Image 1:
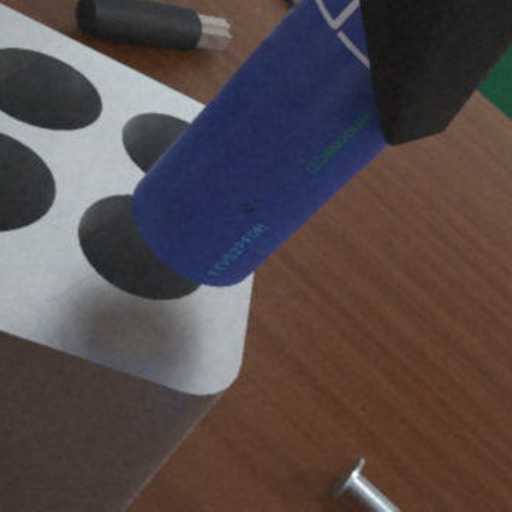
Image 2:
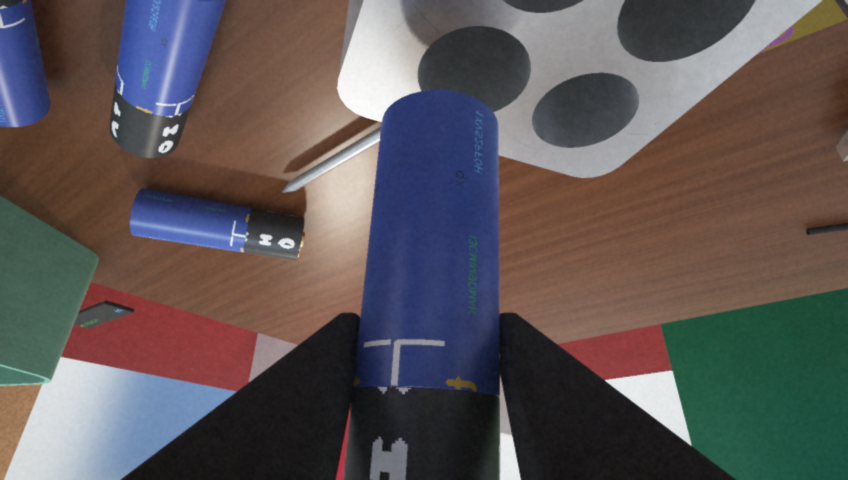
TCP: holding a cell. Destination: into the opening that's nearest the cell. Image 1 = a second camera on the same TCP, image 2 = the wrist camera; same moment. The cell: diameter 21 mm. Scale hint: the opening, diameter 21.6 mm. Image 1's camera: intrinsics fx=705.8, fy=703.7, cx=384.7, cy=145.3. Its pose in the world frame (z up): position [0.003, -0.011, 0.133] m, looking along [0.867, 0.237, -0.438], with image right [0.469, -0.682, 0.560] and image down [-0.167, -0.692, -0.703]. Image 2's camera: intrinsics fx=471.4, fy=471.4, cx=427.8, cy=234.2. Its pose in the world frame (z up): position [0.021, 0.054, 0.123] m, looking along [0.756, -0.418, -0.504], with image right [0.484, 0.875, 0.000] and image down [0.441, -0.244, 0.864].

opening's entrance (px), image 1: (147, 244)
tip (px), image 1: (195, 227)
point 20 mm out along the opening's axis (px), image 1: (203, 157)
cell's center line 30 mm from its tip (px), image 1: (326, 92)
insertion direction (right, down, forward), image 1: [-0.56, 0.70, 0.44]
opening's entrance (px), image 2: (473, 75)
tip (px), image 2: (439, 126)
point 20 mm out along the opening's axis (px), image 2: (479, 157)
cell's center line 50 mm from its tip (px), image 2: (424, 424)
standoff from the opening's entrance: 12 mm
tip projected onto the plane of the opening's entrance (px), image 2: (438, 80)
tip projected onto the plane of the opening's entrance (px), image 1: (161, 278)
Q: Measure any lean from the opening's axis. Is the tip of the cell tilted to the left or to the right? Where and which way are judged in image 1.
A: The tip is tilted to the left.
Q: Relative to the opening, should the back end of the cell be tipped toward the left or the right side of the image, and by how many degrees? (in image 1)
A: Toward the left side, 8 degrees
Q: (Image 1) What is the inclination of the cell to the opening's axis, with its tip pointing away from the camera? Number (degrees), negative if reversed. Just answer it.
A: -2
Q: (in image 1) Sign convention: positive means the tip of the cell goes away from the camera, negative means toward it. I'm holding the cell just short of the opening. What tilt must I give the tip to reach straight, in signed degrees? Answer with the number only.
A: 2
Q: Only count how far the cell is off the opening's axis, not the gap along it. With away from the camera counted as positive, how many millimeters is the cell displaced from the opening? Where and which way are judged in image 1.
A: -5 mm
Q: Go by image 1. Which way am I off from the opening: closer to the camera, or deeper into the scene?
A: Closer to the camera.
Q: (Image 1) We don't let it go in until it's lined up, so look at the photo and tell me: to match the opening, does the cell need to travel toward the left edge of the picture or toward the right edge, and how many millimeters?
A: Toward the left edge, 5 mm
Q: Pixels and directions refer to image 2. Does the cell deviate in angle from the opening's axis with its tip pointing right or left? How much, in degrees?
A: right, 4°
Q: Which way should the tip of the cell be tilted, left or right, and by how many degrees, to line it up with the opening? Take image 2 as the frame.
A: Left, 4 degrees
